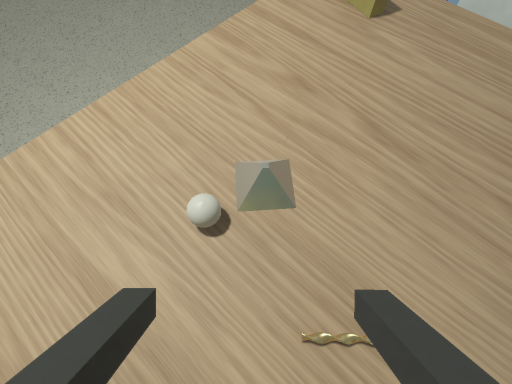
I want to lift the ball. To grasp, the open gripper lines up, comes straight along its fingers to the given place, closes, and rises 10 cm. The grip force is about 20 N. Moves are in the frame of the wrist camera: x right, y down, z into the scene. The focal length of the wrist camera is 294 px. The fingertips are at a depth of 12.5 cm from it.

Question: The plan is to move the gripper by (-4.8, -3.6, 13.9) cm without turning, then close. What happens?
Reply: It's held firmly, and lifts cleanly.

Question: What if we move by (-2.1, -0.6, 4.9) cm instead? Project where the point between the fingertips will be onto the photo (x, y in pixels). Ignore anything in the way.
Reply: (219, 261)

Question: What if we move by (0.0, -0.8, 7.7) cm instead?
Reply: (255, 248)

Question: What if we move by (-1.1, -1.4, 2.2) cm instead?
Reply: (233, 258)

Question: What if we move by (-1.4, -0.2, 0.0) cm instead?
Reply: (222, 296)
